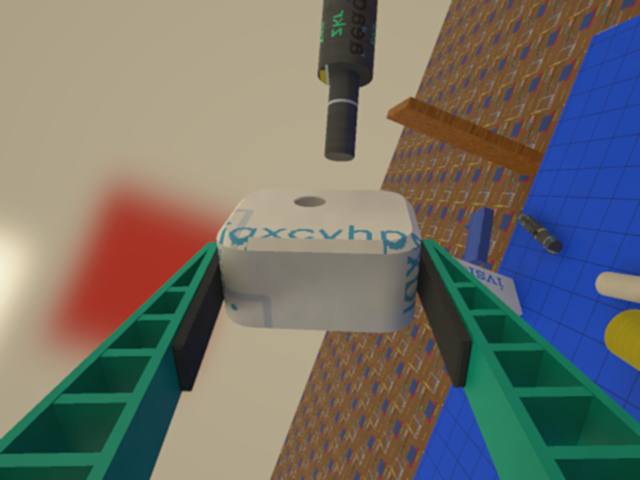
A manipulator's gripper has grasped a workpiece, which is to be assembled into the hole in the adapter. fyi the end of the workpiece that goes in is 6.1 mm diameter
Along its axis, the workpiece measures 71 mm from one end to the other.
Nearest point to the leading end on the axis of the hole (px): x=309, y=155
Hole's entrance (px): x=310, y=201

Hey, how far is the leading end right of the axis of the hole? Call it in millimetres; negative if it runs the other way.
+6.1

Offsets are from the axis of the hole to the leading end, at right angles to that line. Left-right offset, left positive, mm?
-6.1 mm
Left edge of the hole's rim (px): x=295, y=201
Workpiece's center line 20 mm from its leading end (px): x=346, y=62
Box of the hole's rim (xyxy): [294, 195, 325, 206]
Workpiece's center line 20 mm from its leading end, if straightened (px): x=339, y=48

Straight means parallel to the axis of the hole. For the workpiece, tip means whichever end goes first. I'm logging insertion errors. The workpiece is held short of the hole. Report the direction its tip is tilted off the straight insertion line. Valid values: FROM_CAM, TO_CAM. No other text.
TO_CAM

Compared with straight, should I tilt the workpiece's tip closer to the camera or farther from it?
Farther from the camera.
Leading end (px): x=339, y=157
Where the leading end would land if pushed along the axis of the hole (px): x=339, y=203
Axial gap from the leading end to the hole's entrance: 9.8 mm

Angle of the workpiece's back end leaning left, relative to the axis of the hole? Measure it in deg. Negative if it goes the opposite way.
-5

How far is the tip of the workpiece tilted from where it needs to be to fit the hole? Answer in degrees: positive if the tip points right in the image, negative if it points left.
-5°
